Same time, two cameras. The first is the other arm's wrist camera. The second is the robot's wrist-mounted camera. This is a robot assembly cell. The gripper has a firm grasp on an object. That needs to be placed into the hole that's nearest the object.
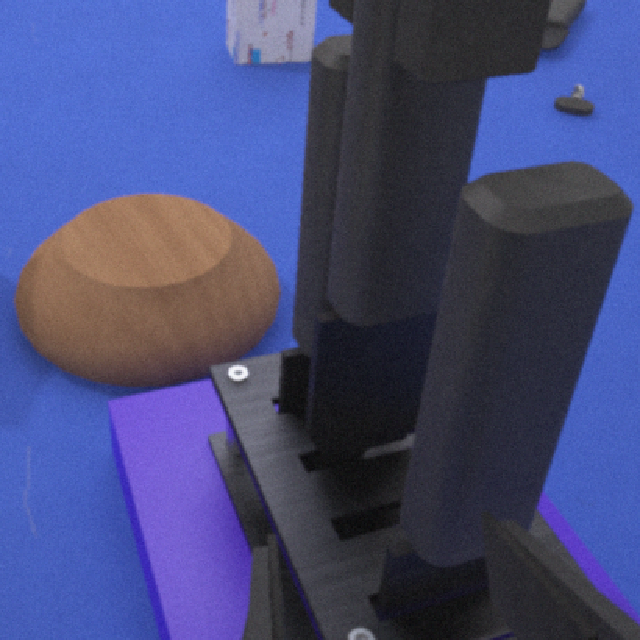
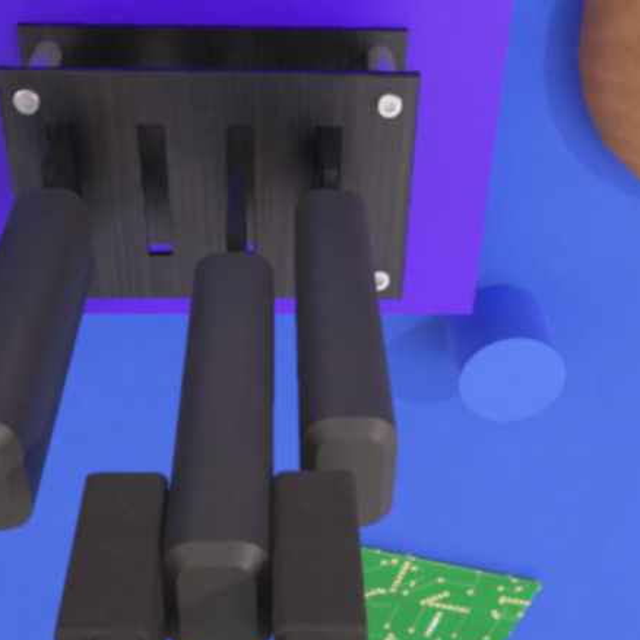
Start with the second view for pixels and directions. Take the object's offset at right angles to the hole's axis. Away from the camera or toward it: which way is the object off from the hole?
toward
